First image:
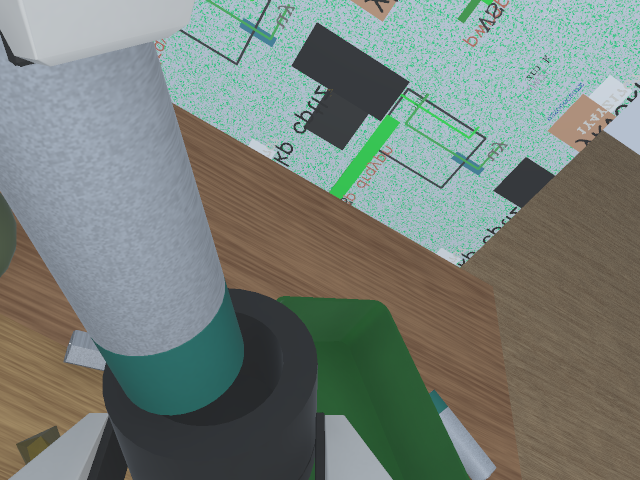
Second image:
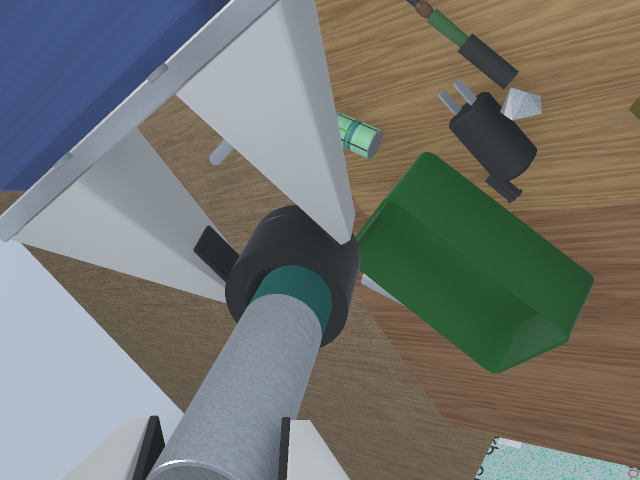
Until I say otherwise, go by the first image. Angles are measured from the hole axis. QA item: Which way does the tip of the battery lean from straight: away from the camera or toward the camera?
The tip leans 4° away from the camera.

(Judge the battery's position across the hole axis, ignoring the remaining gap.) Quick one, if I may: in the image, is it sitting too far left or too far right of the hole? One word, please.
left

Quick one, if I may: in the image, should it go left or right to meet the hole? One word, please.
right

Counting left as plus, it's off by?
4.0 mm

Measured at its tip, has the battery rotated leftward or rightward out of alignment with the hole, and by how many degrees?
Rightward, 7°

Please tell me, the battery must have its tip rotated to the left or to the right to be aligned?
To the left.
